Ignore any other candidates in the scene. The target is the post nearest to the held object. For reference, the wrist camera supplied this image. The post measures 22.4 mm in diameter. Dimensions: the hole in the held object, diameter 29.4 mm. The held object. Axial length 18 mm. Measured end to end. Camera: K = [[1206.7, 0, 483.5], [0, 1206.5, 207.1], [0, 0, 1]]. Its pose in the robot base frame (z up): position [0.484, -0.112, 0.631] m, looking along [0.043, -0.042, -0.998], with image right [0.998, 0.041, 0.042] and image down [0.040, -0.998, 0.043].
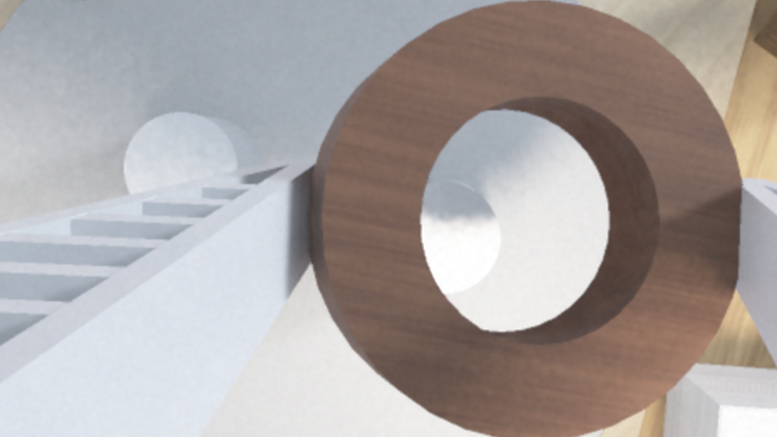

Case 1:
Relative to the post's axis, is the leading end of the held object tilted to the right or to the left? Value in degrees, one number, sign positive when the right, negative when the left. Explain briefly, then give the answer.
Leading end at (504, 220)
10 mm back along its center line: (524, 220)
If it were straight, that would be at (508, 224)
The difference has a component of 16.0 px to the right
At about 8.01 px/mm, that's 16.0 / 8.01 = 2.0 mm
Its tail end leans asin(2.0 / 10) = 12° that way, so its leading end points to the left
Answer: -12

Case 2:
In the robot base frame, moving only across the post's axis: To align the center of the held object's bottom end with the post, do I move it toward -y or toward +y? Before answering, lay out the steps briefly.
Move to the right ≈ -7.2 mm, along [1.00, 0.04, 0.00]
Move toward the bottom of the picture ≈ 7.9 mm, along [0.04, -1.00, 0.00]
y: -7.2 × 0.04 + 7.9 × -1.0 = -8.2 mm
Answer: -y

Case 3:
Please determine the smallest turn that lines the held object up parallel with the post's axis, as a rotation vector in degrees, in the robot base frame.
[4, -11, 0]

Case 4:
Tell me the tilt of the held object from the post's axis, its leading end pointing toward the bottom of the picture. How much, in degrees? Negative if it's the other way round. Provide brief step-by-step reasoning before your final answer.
Leading end at (504, 220)
10 mm back along its center line: (524, 220)
If it were straight, that would be at (508, 224)
The difference has a component of 4.3 px toward the top of the picture
At about 8.01 px/mm, that's 4.3 / 8.01 = 0.5 mm
Its tail end leans asin(0.5 / 10) = 3° that way, so its leading end points toward the bottom of the picture
Answer: +3

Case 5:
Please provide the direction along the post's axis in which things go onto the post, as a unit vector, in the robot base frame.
[0.00, 0.00, -1.00]

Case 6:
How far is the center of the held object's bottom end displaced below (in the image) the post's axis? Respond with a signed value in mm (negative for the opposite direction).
-7.9

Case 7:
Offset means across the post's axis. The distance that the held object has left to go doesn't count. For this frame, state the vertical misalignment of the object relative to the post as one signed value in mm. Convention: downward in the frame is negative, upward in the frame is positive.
+7.9 mm

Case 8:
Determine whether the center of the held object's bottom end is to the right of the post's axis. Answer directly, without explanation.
Yes

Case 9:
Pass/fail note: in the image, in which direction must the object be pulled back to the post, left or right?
Left

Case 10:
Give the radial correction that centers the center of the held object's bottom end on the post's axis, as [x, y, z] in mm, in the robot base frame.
[-6.8, -8.2, 0.0]

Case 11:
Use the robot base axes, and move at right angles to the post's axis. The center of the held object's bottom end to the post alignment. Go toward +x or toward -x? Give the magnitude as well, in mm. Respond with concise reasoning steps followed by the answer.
Move to the right ≈ -7.2 mm, along [1.00, 0.04, 0.00]
Move toward the bottom of the picture ≈ 7.9 mm, along [0.04, -1.00, 0.00]
x: -7.2 × 1.0 + 7.9 × 0.04 = -6.9 mm
Answer: -x, 6.9 mm
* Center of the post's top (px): (444, 237)
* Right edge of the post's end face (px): (500, 237)

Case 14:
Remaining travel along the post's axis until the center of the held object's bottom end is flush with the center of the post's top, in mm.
Unclear when looking along the axis: probably 62 to 88 mm. A side view would settle it.
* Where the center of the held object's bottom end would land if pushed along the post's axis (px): (480, 198)
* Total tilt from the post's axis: 12°
